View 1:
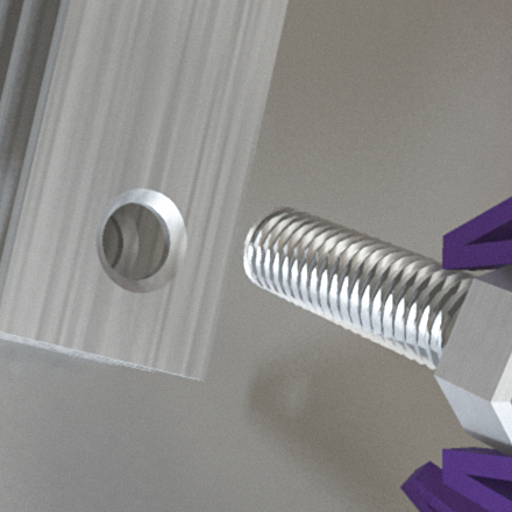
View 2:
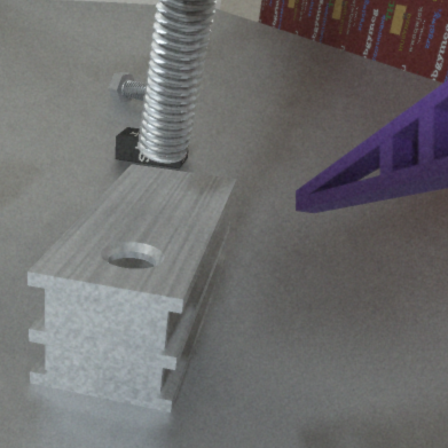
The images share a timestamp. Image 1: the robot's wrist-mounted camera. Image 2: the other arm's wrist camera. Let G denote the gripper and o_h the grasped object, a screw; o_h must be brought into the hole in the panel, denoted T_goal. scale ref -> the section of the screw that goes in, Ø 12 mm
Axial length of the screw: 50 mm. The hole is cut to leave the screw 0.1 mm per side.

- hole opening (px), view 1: (142,241)
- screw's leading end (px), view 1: (274,246)
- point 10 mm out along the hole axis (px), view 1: (175,240)
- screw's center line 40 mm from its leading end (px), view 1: (499,341)
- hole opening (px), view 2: (132,254)
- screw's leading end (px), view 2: (162,150)
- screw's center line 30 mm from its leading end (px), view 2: (183,16)
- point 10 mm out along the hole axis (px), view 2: (134,217)
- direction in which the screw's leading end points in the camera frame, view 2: [-0.12, 0.68, 0.72]
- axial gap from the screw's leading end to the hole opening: 27.3 mm
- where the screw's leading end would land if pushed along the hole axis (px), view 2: (153,257)
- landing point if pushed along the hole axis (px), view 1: (172,247)
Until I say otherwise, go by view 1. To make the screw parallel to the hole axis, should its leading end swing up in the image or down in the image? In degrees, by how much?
down, 15 deg
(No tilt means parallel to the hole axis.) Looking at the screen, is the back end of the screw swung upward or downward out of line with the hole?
downward
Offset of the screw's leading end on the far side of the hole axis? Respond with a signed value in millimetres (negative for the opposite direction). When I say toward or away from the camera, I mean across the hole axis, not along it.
5.3
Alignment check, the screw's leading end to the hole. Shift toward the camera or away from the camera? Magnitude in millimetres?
toward, 5.3 mm
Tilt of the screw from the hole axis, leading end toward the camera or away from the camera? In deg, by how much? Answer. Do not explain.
toward, 3 deg
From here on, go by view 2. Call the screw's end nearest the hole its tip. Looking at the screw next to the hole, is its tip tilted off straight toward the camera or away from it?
Its tip is tilted off away from the camera.
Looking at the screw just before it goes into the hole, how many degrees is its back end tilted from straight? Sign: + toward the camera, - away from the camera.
+15°
